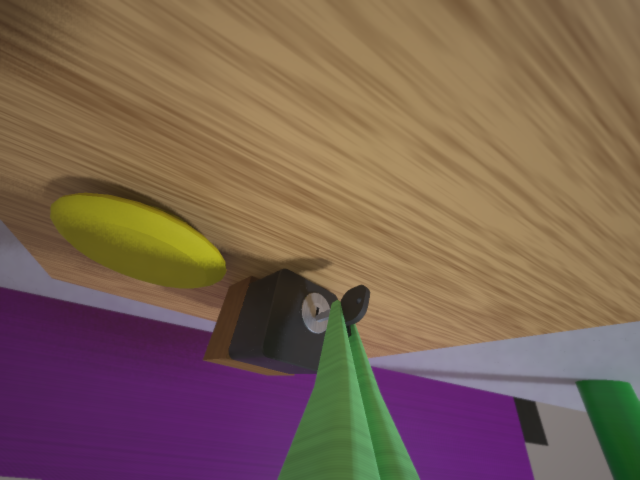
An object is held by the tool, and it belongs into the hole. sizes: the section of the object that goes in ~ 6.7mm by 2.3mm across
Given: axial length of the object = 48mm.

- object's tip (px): (316, 317)
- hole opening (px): (317, 312)
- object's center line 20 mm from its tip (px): (334, 311)
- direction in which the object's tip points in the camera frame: [-0.56, 0.42, 0.71]
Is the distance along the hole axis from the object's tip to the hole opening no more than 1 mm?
yes
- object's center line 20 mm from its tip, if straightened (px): (338, 313)
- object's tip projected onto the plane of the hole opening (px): (316, 318)
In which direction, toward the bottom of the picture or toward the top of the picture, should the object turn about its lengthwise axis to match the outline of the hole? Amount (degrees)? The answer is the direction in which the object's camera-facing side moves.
Unclear from this view: probably between 9.0° up and 25.0° down. I'd look again from closer, or from another side.
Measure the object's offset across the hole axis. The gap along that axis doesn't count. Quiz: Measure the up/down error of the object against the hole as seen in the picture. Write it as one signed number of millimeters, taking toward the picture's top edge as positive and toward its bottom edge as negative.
-4 mm
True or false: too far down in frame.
True
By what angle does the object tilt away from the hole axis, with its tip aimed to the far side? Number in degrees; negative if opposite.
8.2
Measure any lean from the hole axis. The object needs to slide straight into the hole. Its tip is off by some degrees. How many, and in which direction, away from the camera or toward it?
8.2 degrees, away from the camera.
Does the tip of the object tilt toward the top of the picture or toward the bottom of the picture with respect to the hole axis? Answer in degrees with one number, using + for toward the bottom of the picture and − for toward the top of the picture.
4.7
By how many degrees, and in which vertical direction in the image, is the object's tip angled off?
4.7° down
